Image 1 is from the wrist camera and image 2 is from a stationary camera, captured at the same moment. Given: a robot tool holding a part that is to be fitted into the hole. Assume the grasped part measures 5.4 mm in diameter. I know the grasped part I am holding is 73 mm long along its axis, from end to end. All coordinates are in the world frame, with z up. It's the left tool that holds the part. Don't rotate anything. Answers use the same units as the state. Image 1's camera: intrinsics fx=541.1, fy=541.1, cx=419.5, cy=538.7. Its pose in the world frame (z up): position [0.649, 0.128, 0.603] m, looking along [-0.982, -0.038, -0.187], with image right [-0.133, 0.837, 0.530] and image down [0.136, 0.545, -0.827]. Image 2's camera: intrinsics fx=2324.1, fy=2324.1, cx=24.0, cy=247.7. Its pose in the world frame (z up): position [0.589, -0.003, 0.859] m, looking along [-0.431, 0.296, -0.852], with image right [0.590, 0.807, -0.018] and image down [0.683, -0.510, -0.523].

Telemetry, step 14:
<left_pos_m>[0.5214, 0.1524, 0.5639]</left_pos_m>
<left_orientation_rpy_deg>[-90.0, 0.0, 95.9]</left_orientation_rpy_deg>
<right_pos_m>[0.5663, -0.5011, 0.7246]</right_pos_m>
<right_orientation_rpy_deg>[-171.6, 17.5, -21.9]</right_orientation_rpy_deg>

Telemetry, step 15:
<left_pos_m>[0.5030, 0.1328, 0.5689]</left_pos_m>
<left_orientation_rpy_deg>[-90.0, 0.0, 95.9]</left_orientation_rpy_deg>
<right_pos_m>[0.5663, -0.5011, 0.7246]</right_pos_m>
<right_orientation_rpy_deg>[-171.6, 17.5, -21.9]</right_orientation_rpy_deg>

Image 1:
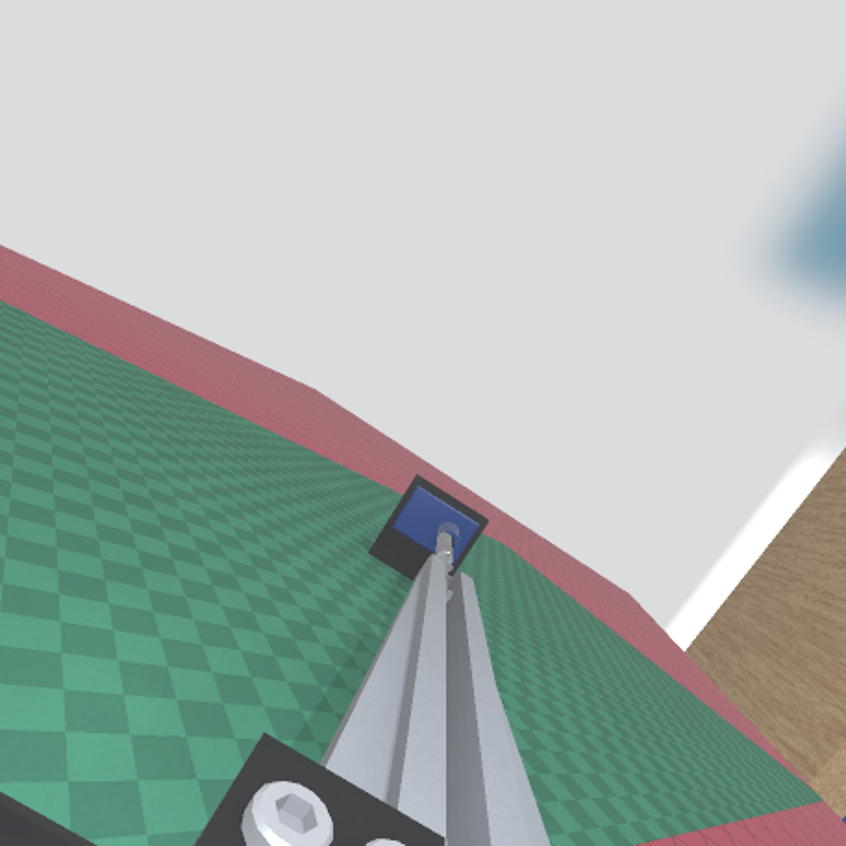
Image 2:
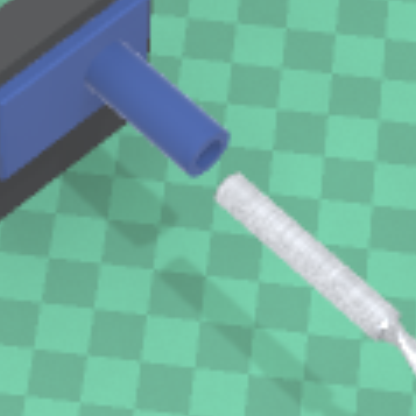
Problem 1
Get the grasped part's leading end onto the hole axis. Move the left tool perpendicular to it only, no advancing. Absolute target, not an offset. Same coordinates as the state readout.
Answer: [0.5027, 0.1355, 0.5676]
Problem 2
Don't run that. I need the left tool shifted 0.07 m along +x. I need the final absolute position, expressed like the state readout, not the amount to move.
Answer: [0.5730, 0.1328, 0.5689]
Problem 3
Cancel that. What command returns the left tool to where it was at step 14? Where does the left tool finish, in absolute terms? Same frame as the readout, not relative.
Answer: [0.5214, 0.1524, 0.5639]
